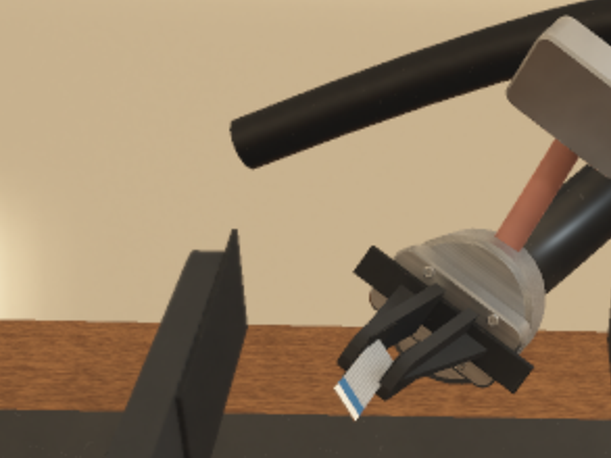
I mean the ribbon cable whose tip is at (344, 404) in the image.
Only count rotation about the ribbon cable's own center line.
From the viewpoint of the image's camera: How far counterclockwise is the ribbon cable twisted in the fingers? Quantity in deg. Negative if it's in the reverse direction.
-24.9

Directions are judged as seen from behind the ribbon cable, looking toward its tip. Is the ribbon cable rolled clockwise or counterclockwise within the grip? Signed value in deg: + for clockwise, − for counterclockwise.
-24.9

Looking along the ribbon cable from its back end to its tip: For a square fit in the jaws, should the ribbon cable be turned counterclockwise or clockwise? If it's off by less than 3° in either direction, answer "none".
clockwise

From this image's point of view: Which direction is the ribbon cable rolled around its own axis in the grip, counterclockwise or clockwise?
clockwise
